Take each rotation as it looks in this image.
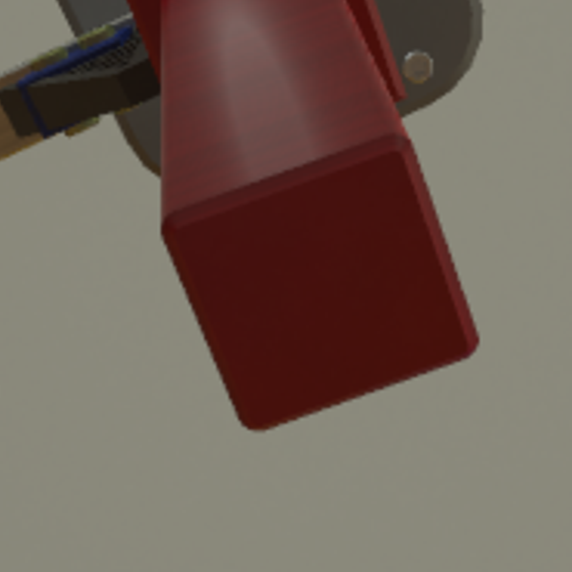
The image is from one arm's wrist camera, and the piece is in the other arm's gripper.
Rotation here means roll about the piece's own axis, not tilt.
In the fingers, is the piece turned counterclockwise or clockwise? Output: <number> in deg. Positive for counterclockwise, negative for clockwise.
-5
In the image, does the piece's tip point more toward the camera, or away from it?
toward
